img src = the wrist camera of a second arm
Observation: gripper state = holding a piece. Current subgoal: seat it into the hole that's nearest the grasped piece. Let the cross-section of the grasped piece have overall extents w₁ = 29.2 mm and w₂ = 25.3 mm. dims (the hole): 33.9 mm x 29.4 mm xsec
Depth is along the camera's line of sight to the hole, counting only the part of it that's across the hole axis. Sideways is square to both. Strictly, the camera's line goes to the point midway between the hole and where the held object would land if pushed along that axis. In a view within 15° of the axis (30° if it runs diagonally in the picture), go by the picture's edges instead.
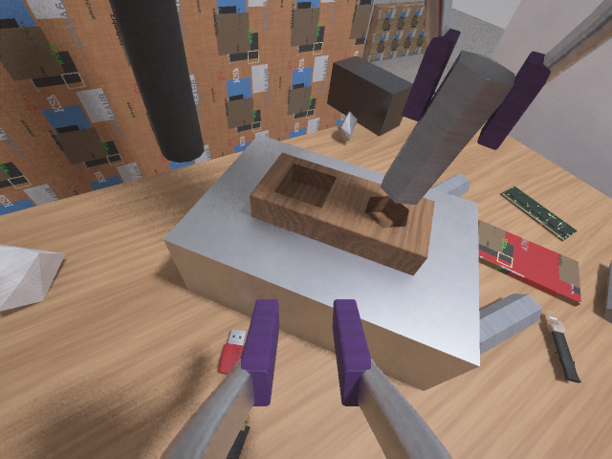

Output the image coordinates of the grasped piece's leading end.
(400, 188)
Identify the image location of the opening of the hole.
(387, 211)
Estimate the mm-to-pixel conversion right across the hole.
1.4
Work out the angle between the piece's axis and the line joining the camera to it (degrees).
53 deg
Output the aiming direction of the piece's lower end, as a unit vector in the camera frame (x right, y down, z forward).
[-0.22, 0.56, 0.80]
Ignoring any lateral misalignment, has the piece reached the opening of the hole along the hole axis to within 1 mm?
No
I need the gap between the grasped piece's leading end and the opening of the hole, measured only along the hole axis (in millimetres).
23 mm
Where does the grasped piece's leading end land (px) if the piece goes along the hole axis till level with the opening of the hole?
(389, 212)
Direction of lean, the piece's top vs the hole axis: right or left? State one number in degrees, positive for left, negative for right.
-8
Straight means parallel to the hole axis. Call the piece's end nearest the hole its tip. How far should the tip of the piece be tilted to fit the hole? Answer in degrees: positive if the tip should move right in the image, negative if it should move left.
+8°
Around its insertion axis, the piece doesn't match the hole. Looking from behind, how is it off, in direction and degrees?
Clockwise by 4°
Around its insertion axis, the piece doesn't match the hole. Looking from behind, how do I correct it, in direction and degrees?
Counter-clockwise by 4°
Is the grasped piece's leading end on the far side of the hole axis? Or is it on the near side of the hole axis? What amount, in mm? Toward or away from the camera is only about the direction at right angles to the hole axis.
Near side, 1 mm
